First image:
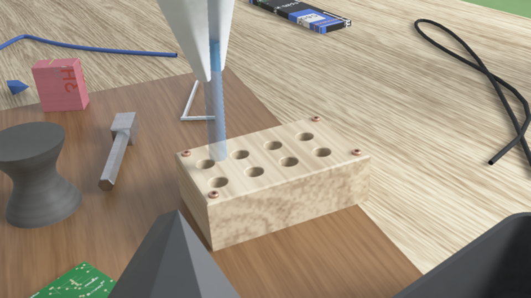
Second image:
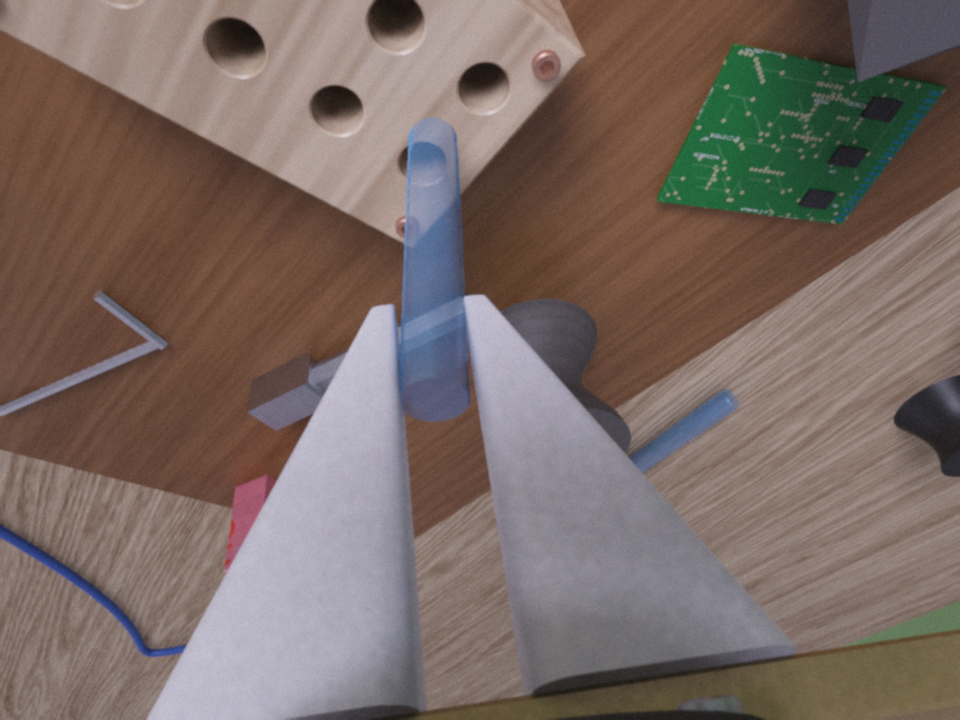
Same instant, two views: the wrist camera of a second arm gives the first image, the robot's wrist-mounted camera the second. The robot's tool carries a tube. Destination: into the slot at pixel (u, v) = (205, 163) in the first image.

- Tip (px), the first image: (218, 158)
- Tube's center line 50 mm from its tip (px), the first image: (211, 66)
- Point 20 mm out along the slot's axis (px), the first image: (201, 131)
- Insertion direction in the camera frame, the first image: [0.06, 0.86, 0.50]
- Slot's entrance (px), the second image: (422, 164)
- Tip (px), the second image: (433, 137)
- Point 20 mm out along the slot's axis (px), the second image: (429, 224)
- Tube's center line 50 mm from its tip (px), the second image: (434, 331)
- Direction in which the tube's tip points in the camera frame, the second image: [-0.05, -0.76, 0.65]
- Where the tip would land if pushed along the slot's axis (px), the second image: (430, 118)
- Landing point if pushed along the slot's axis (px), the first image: (219, 169)
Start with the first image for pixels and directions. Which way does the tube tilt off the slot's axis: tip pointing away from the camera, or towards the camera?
Towards
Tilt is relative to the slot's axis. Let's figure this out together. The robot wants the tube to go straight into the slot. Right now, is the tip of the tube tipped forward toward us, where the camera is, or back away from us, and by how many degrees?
Forward toward us, 3.1 degrees.
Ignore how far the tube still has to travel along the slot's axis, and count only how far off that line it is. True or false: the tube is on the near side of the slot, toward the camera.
True
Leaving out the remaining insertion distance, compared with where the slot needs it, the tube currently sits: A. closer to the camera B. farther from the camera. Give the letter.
A
